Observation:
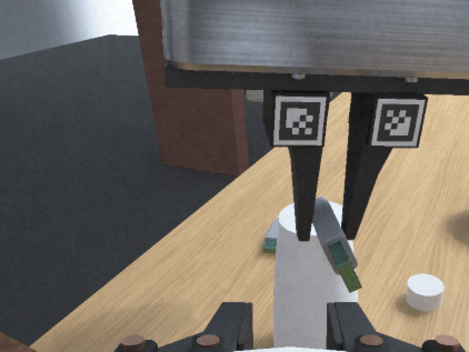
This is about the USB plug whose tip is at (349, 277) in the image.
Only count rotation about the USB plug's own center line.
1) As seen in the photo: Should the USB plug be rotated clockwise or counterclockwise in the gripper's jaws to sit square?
Clockwise

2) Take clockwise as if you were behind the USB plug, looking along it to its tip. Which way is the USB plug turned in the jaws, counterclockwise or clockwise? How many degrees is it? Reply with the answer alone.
28° clockwise
